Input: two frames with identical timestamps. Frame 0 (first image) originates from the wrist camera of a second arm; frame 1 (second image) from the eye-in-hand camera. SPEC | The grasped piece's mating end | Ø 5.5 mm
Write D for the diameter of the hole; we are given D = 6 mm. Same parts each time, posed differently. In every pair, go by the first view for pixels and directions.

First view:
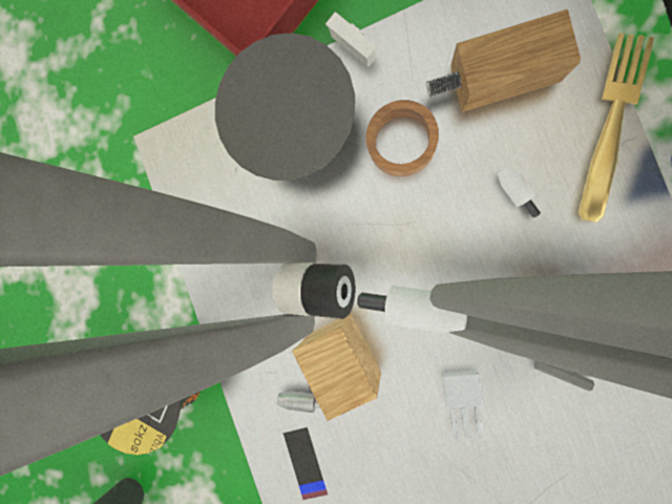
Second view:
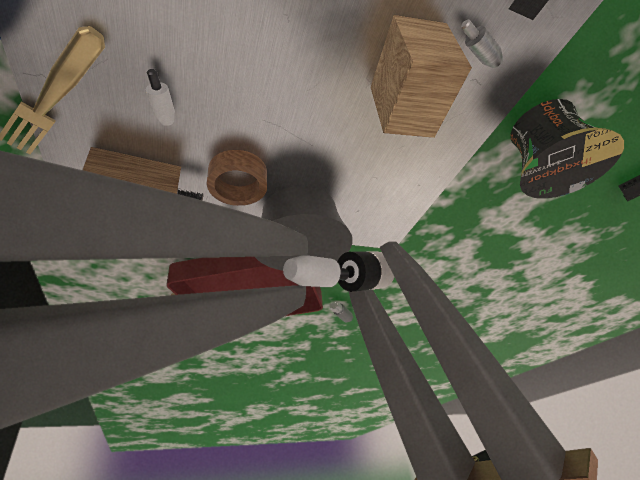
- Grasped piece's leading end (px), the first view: (359, 299)
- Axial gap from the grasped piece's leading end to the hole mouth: 0.66 cm

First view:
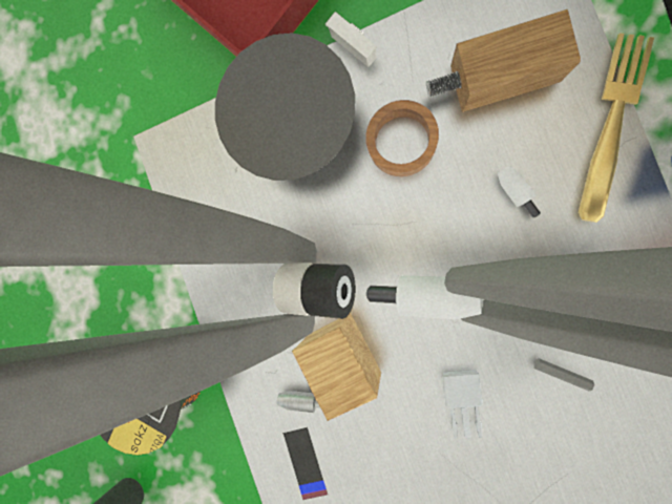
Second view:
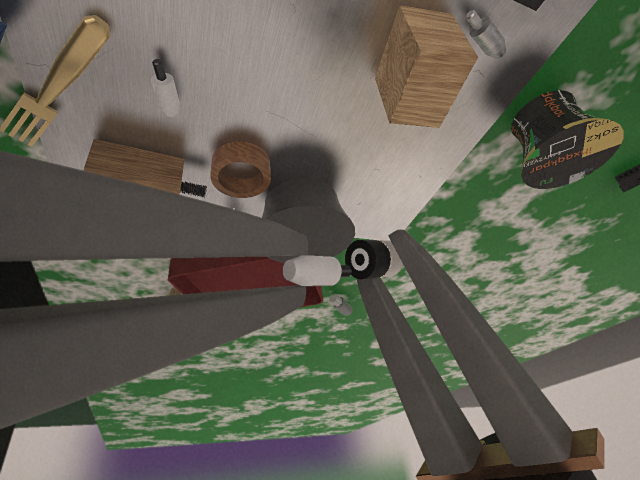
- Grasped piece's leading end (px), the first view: (368, 293)
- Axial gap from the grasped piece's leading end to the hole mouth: 1.12 cm

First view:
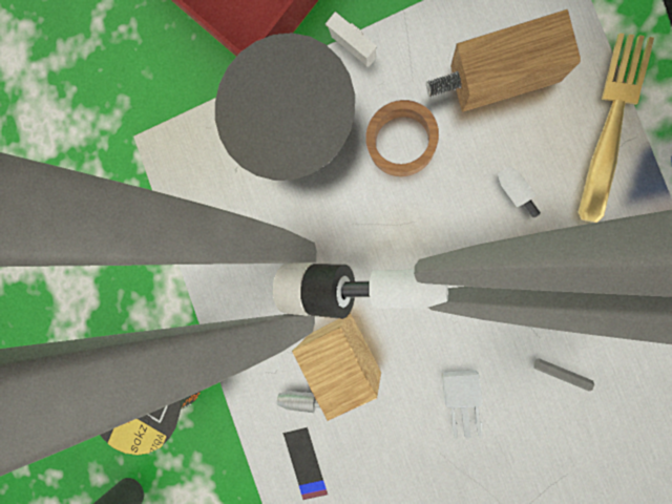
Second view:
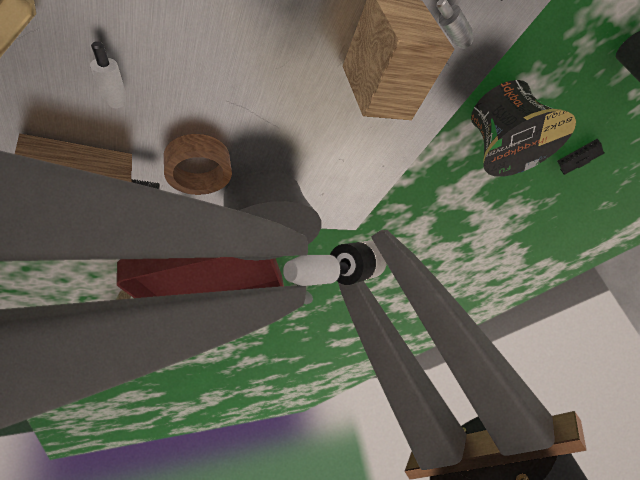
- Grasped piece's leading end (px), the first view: (343, 289)
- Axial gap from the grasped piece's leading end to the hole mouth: 0.04 cm

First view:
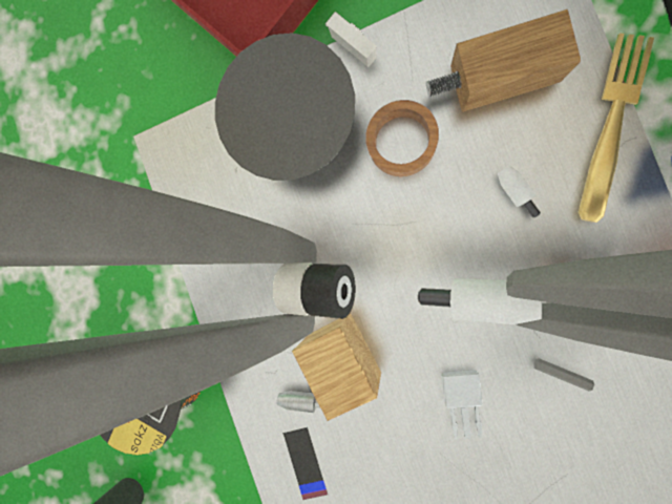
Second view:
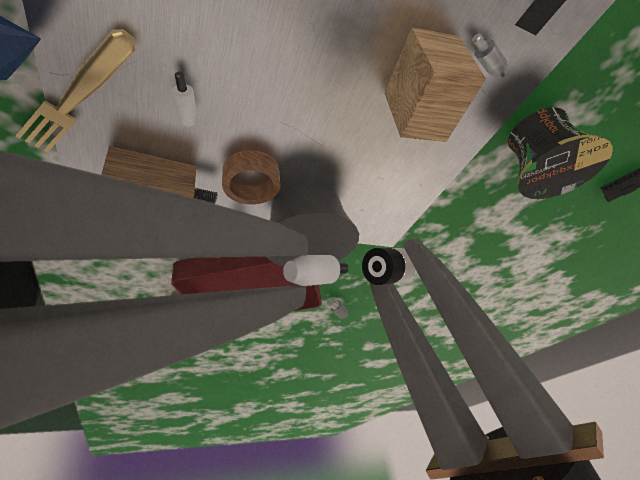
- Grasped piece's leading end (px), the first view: (419, 296)
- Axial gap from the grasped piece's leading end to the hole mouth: 2.64 cm

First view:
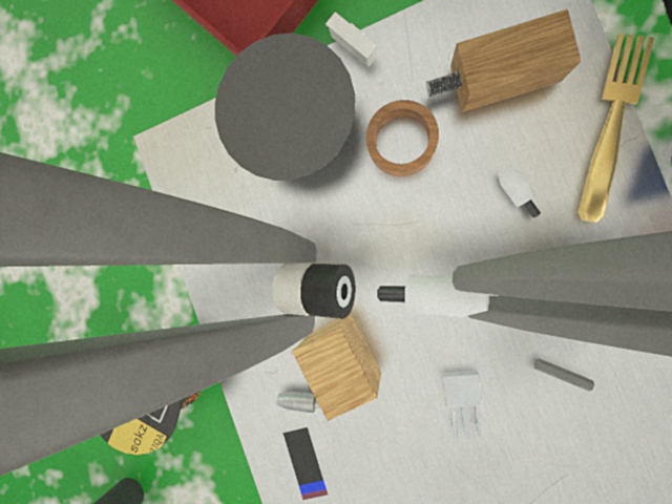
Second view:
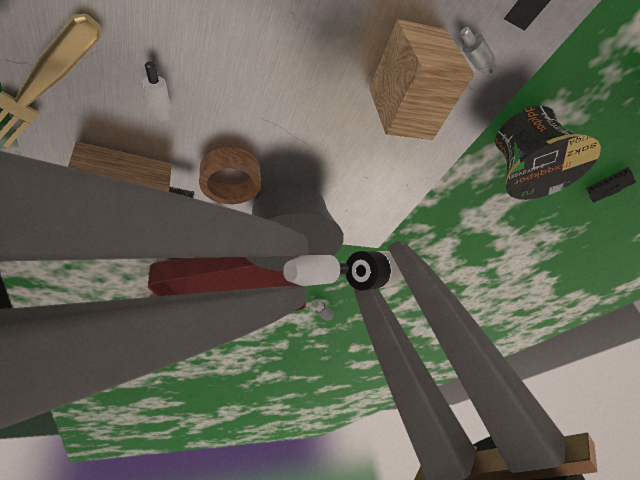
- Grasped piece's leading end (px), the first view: (378, 293)
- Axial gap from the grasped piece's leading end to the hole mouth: 1.20 cm

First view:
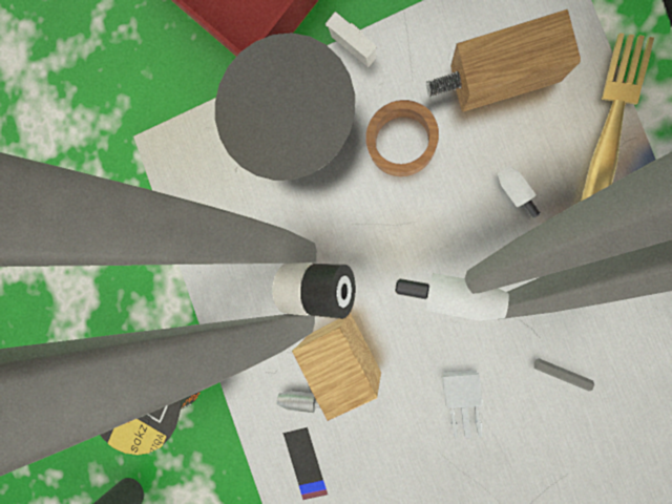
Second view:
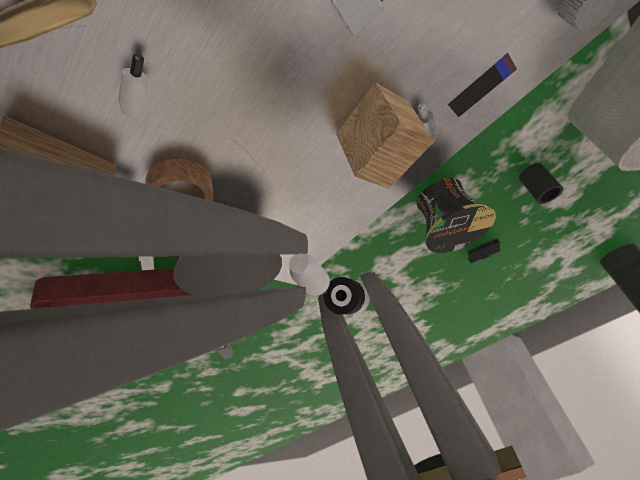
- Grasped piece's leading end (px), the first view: (396, 285)
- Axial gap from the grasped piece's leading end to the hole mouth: 1.76 cm
